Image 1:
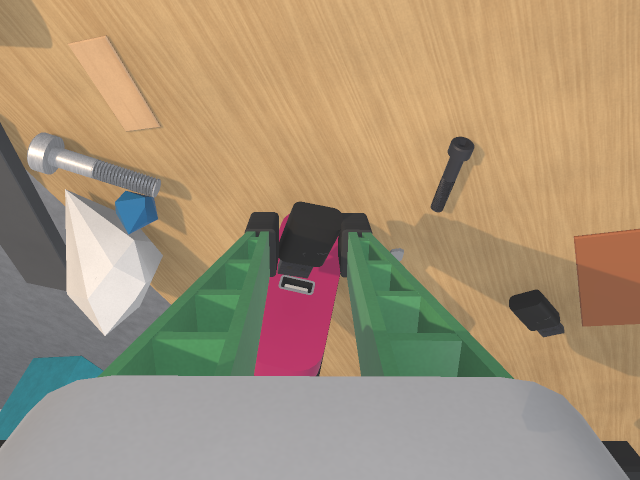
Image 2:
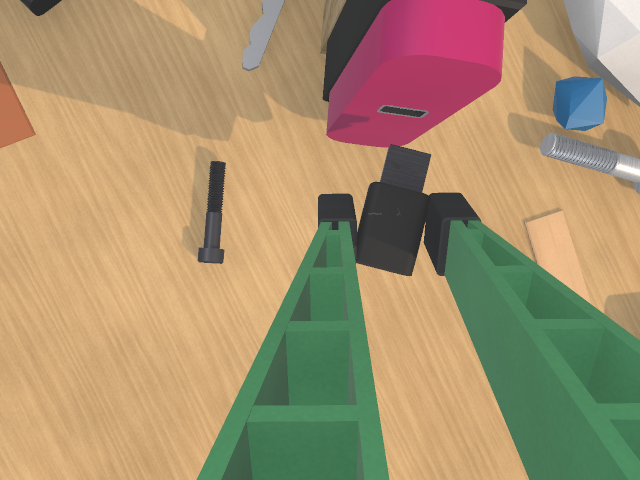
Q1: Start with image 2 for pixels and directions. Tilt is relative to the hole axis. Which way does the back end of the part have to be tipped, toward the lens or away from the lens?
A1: Away from the lens
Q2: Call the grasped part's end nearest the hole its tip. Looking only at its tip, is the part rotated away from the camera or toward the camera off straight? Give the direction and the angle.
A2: Away from the camera, 3°
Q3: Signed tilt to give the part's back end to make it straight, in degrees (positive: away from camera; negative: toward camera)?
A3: +3°
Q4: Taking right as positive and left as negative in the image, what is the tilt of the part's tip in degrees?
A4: 10°
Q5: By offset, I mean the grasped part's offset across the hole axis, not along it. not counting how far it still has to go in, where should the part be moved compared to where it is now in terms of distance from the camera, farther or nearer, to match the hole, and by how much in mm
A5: farther, 1.6 mm
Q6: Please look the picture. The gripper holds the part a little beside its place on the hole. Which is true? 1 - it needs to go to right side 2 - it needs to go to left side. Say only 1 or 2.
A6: 2
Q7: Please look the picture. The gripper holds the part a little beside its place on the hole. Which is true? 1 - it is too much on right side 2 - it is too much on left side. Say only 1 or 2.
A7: 1
